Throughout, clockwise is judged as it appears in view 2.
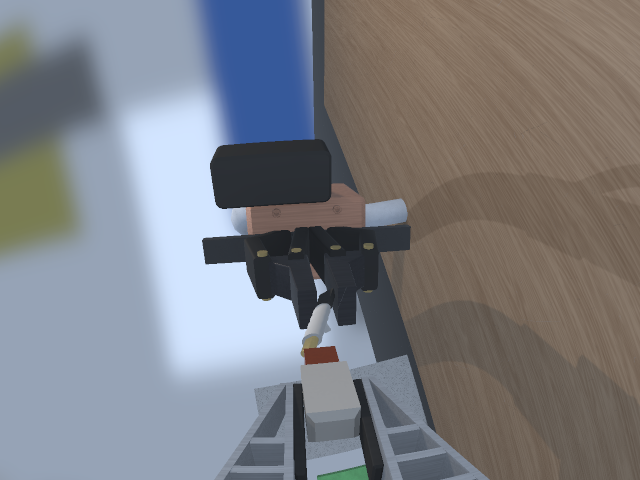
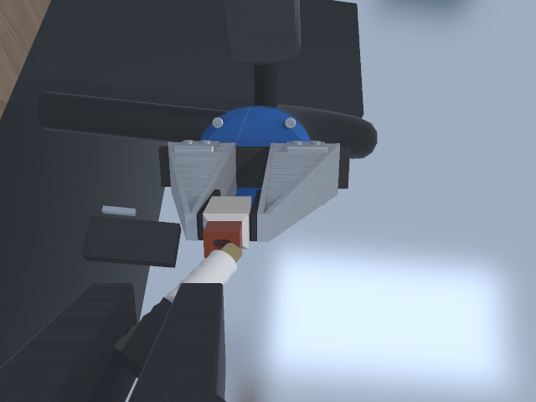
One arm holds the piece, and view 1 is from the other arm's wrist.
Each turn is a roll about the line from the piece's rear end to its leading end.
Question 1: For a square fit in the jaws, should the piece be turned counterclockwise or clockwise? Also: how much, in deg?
Counterclockwise, 31°

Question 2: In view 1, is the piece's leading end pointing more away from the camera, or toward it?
Toward
